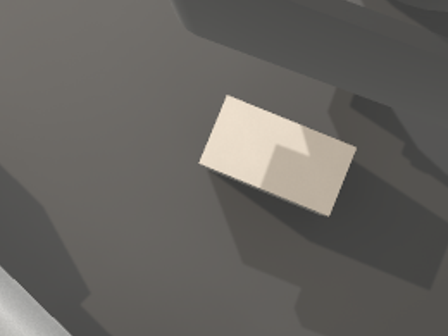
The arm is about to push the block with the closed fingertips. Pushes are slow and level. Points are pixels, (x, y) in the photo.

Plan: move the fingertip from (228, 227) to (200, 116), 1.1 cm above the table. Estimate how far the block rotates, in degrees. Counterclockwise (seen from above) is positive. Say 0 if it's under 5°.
-41

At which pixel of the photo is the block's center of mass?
(276, 158)
